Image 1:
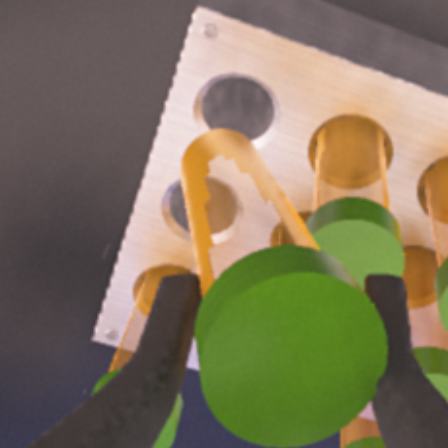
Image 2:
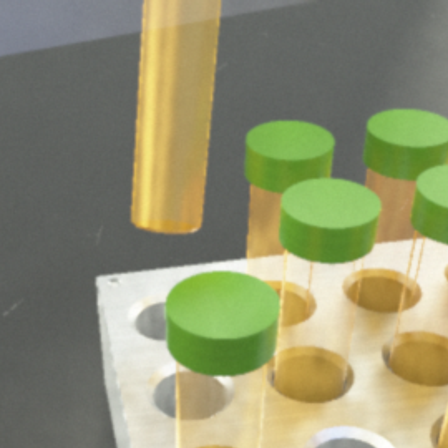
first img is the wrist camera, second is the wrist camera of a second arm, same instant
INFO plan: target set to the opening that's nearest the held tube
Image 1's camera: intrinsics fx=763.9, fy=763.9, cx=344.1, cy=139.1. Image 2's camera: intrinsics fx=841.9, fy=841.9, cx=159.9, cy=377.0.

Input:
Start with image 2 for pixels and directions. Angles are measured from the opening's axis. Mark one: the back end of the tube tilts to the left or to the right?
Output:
right

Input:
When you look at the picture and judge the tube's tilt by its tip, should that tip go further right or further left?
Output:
The tip should go further right.

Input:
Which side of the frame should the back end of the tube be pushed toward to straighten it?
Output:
Left

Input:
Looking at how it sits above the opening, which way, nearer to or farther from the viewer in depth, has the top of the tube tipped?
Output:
Away from the viewer

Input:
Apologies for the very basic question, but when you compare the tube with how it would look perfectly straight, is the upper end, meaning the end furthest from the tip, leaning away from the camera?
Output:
Yes
